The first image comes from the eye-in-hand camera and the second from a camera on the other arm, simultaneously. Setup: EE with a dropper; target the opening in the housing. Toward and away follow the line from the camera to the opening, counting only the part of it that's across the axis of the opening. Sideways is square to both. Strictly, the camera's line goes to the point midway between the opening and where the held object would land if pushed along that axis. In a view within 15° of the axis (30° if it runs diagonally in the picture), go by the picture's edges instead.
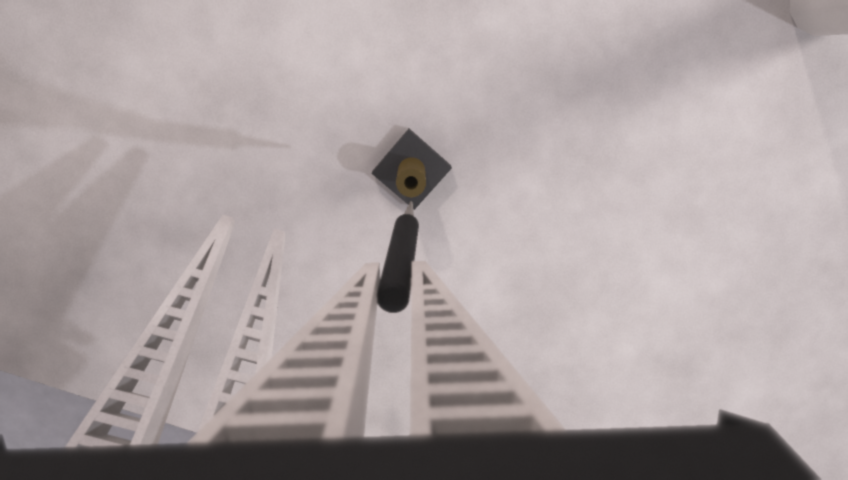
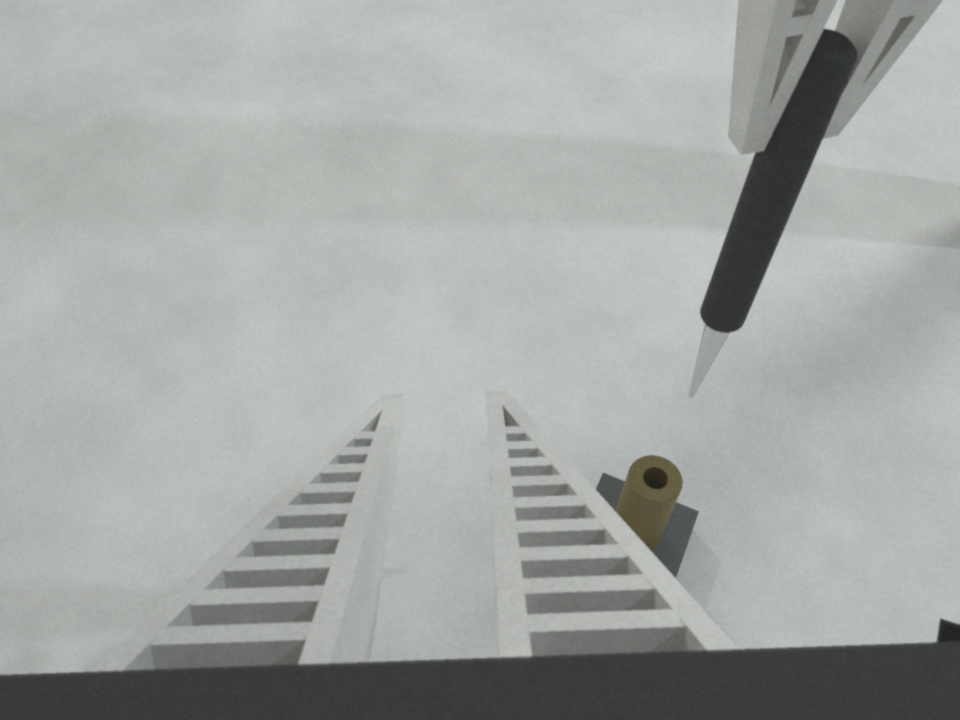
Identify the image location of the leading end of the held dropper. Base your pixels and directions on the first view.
(411, 202)
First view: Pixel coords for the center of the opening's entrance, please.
(411, 182)
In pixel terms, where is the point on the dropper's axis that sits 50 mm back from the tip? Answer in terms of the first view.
(404, 239)
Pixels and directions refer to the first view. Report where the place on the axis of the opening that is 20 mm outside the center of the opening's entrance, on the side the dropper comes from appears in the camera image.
(410, 190)
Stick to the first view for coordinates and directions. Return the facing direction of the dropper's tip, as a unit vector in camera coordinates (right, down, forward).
[0.04, -0.33, 0.94]
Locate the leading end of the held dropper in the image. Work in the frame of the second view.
(691, 395)
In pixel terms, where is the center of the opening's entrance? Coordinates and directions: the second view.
(655, 478)
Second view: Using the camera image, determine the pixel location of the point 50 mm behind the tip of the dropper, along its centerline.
(741, 265)
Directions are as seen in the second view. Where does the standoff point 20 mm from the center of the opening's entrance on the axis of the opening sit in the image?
(670, 440)
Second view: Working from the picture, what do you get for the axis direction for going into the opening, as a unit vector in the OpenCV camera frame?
[-0.04, 0.60, 0.80]
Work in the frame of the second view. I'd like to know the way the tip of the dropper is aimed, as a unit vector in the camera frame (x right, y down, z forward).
[-0.01, 0.56, 0.83]
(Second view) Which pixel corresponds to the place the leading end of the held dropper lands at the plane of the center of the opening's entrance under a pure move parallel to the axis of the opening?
(658, 479)
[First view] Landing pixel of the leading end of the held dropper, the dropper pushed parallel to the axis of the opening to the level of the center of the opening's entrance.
(411, 184)
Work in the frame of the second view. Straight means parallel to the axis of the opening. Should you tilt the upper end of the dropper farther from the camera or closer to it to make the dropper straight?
farther
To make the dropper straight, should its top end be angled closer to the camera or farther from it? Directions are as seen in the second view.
It should be angled farther from the camera.
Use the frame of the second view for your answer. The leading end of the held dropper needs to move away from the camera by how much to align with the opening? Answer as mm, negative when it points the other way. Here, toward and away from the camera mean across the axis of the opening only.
0.3
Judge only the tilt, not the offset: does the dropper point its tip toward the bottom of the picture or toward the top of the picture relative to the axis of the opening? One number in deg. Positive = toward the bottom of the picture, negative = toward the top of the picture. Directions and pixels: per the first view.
-3
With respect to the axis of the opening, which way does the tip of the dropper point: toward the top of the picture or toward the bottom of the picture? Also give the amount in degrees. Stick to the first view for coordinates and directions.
up, 3°
